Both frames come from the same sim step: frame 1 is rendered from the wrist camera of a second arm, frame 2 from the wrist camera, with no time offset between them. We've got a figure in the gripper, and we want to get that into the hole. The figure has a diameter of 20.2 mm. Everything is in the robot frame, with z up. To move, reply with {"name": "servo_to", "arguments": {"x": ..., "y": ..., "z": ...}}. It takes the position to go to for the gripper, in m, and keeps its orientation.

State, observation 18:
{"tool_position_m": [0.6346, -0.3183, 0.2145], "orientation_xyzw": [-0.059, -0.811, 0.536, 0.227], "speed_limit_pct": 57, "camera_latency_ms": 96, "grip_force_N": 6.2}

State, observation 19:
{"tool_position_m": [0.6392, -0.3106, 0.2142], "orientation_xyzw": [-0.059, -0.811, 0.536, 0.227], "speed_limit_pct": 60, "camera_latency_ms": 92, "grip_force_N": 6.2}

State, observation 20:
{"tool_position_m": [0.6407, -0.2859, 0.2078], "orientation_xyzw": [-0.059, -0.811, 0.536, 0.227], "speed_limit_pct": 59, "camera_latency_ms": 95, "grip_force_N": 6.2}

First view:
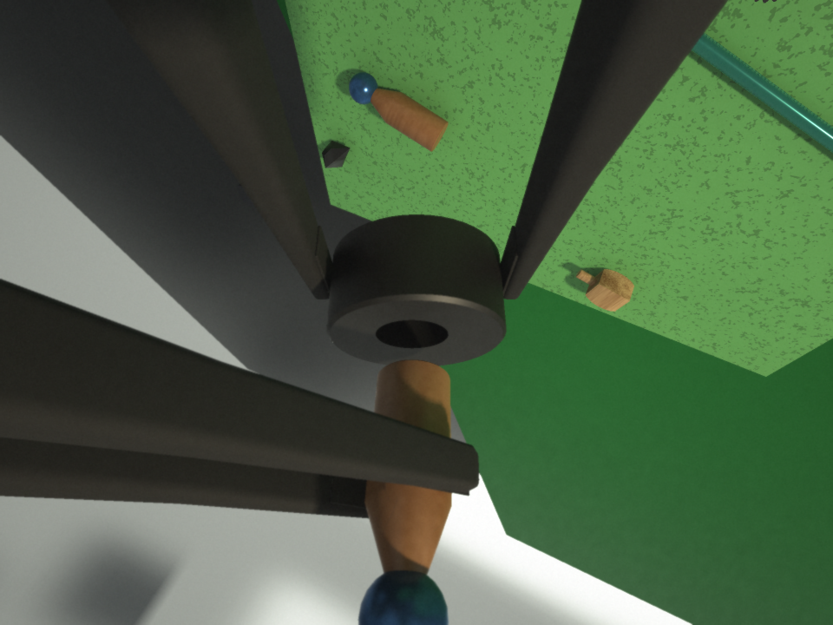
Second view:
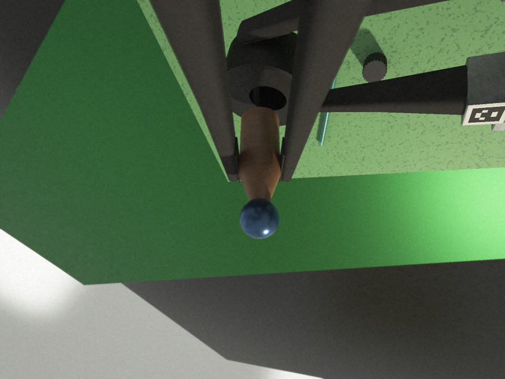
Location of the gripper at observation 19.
[0.6392, -0.3106, 0.2142]
